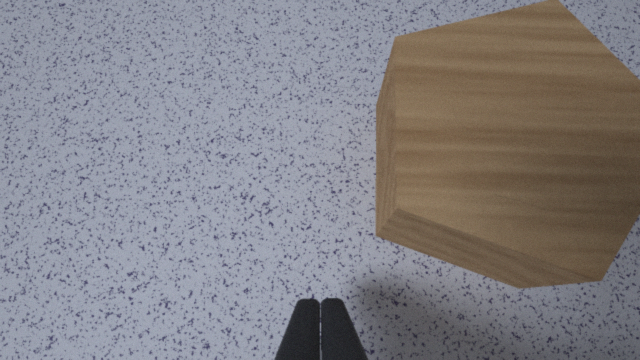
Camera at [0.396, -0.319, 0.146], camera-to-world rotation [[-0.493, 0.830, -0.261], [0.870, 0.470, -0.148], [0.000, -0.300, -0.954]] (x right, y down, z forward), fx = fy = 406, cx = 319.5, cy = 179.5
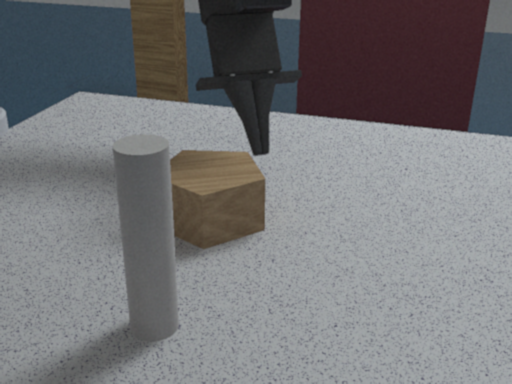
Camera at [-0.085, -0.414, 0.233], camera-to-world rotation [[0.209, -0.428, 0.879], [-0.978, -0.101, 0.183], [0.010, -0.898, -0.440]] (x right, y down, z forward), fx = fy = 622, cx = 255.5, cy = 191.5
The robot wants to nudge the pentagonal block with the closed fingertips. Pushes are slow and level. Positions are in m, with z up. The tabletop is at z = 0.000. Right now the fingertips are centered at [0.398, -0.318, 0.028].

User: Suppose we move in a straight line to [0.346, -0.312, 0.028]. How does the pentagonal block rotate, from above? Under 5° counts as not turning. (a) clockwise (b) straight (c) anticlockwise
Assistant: a

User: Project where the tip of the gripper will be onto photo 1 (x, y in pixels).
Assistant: [420, 168]

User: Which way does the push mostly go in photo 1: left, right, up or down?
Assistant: up

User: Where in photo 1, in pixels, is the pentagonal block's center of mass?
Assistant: [494, 150]
